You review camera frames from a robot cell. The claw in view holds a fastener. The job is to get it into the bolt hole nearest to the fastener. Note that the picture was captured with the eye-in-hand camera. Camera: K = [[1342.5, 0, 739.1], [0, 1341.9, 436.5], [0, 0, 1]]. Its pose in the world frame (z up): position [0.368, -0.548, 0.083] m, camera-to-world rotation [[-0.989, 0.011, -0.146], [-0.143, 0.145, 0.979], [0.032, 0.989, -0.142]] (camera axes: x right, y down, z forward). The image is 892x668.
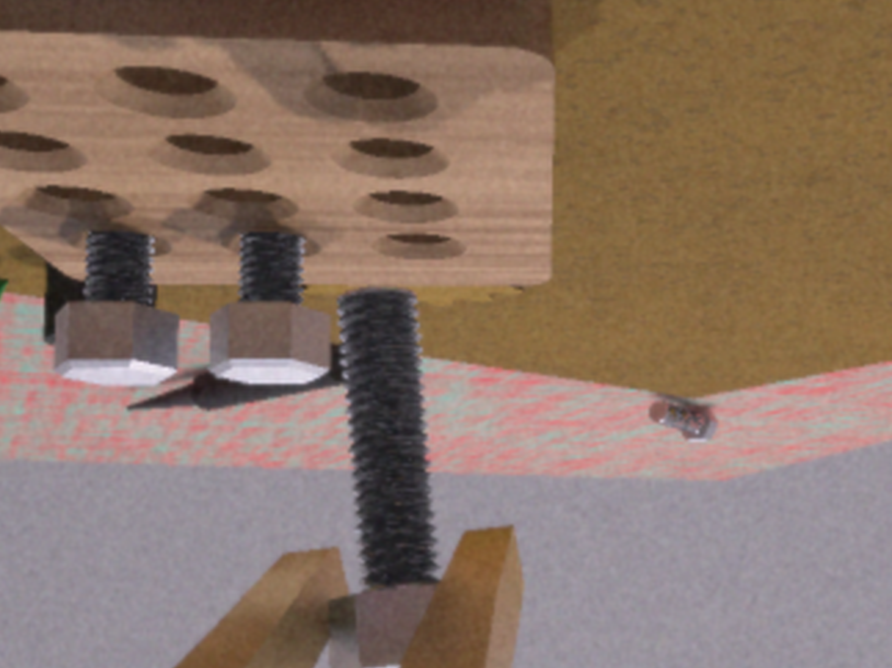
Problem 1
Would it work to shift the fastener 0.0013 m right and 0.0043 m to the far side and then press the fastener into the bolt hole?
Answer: Not yet. Swing the fastener's tail end 5° left, pivoting on its tip. Then make that move, and push it straight in.
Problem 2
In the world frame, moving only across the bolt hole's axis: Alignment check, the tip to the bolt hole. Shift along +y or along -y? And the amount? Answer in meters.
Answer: 0.0044 m +y
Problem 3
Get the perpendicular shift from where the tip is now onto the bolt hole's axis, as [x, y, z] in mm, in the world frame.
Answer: [-0.8, 4.4, 0.0]
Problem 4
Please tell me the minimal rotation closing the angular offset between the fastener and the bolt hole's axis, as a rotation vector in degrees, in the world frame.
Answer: [-1, 5, 0]
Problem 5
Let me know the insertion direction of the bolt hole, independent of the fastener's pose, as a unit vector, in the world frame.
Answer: [0.00, 0.00, -1.00]
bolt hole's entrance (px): (390, 159)
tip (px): (377, 295)
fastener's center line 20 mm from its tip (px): (393, 494)
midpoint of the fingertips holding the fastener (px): (408, 562)
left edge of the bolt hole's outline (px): (347, 157)
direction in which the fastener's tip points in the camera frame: [-0.12, -0.98, 0.15]
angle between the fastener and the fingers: 63°
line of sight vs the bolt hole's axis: 70°
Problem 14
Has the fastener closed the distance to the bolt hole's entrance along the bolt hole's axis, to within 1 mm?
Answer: no
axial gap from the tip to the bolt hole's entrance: 0.0158 m
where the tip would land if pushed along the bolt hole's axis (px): (378, 144)
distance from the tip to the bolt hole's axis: 0.0045 m
